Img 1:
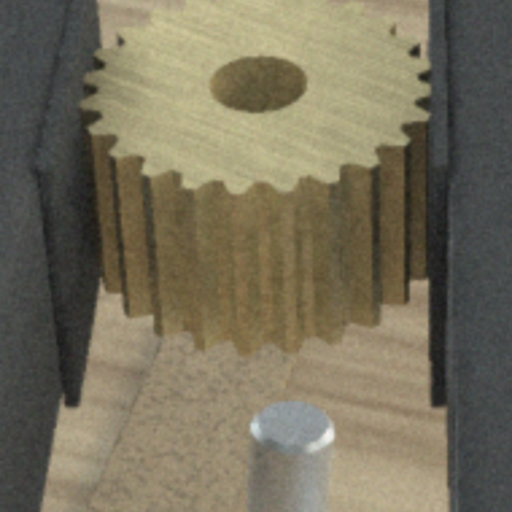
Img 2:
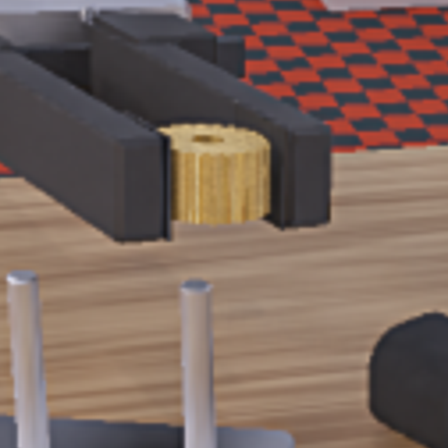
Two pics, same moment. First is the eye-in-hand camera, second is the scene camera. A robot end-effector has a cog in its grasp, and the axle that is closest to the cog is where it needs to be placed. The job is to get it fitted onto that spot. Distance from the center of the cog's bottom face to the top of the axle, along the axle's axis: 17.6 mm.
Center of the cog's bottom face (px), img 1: (265, 241)
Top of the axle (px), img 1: (293, 422)
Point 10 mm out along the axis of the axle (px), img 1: (301, 323)
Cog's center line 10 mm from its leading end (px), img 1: (260, 139)
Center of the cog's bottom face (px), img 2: (207, 208)
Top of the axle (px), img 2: (195, 284)
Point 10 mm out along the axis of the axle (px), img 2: (193, 243)
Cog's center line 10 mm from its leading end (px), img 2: (207, 163)
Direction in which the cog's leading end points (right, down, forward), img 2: [-0.08, 0.91, 0.40]
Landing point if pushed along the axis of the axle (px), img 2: (209, 282)
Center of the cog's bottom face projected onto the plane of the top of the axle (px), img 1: (252, 420)
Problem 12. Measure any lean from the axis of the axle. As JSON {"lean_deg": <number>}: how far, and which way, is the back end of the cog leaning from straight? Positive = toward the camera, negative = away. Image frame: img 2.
{"lean_deg": -8}
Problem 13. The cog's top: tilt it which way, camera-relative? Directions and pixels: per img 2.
Toward the camera.
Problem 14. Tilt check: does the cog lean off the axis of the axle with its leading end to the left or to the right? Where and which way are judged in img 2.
Left
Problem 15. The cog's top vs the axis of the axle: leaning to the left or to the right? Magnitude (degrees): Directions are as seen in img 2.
Right, 2°
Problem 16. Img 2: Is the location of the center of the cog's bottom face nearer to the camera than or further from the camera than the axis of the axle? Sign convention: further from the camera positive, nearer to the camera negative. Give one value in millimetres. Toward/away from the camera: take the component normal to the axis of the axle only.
1.4
